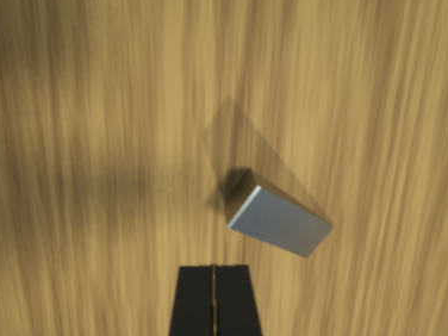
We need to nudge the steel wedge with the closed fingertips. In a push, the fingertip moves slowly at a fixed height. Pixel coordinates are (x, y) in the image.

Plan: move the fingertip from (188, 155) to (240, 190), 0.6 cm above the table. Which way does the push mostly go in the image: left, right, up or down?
right

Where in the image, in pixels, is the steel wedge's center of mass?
(270, 213)

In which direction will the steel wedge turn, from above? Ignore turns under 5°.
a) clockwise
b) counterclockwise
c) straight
c
